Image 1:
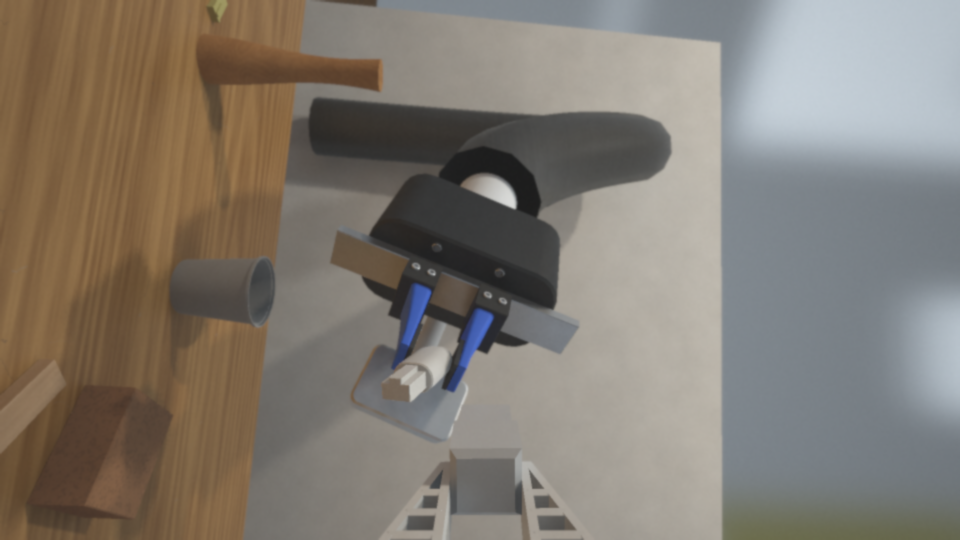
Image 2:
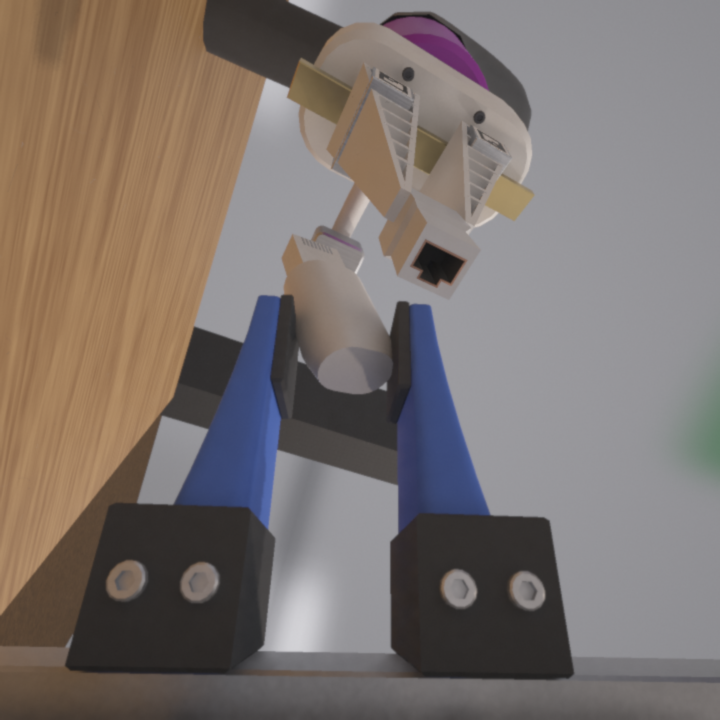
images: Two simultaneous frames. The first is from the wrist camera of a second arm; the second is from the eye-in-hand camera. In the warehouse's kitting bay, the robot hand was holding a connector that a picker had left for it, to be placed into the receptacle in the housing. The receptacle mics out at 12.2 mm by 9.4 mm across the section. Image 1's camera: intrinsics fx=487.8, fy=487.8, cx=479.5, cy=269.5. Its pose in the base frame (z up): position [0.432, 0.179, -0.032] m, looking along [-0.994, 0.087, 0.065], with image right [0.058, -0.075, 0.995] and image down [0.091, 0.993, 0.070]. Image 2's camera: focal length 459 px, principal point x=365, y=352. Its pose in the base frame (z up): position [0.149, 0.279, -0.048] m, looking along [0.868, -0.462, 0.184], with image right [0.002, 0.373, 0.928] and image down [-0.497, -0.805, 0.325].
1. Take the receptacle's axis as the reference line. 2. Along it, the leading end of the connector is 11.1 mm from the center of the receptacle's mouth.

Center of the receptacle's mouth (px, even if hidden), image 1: x=485, y=426
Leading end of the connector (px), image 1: x=395, y=392
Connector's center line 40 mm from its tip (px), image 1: x=436, y=358
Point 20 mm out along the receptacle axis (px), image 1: x=485, y=406
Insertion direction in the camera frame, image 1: [-0.01, 0.09, -1.00]
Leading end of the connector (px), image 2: x=309, y=253
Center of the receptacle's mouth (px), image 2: x=438, y=263
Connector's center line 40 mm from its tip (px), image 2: x=354, y=366
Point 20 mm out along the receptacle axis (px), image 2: x=455, y=293
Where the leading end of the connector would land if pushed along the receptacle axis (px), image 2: x=311, y=238
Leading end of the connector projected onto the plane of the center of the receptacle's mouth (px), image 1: x=389, y=403
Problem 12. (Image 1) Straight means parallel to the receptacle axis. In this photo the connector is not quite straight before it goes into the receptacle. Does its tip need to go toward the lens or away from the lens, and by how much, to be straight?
Toward the lens, 8°
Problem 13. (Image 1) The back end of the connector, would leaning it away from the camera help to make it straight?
Yes
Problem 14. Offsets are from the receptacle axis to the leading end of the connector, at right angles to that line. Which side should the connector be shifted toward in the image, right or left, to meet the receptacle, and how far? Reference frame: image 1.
Right, 34.5 mm
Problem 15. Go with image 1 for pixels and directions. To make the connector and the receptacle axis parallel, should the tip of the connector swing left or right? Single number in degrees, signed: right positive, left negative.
15
